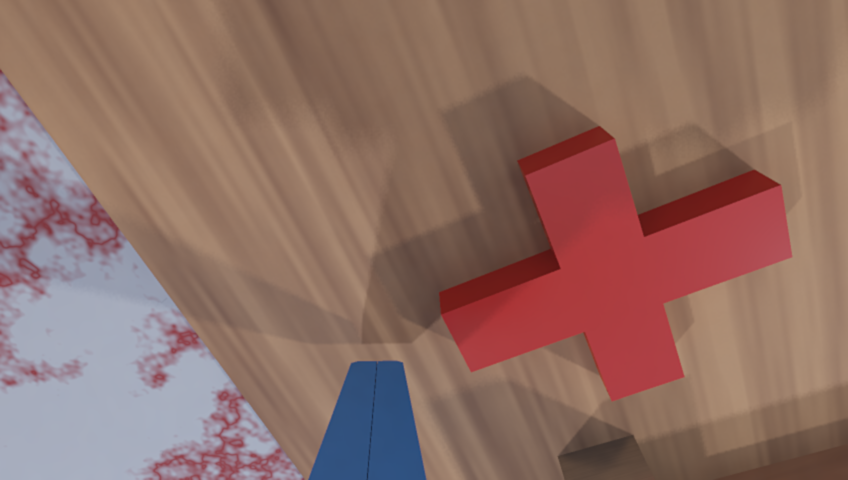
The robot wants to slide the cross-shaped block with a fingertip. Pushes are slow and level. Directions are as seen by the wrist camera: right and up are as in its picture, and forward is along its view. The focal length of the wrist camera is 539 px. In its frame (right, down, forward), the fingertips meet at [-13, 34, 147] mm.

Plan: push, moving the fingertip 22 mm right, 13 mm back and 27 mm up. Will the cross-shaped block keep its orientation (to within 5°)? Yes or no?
No
